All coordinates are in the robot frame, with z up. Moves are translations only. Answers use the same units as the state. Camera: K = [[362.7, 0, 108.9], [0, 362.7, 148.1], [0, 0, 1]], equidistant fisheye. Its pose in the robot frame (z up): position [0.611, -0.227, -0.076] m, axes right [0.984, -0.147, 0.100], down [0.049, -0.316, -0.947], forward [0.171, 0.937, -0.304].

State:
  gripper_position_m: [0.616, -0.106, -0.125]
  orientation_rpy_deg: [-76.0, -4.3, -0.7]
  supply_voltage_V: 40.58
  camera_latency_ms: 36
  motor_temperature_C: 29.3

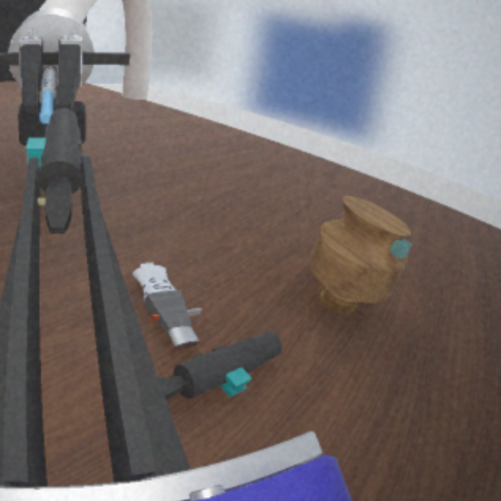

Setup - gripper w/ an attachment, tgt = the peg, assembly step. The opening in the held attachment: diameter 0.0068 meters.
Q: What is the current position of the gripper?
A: [0.616, -0.106, -0.125]
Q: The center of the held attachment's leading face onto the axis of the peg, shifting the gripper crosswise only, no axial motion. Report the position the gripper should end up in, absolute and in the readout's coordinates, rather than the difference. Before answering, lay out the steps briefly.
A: Now at [0.616, -0.106, -0.125]
Move by [-0.008, 0.000, -0.002]
x: 0.616 - 0.008 = 0.608
y: -0.106 + 0.000 = -0.106
z: -0.125 - 0.002 = -0.127
So: [0.608, -0.106, -0.127]
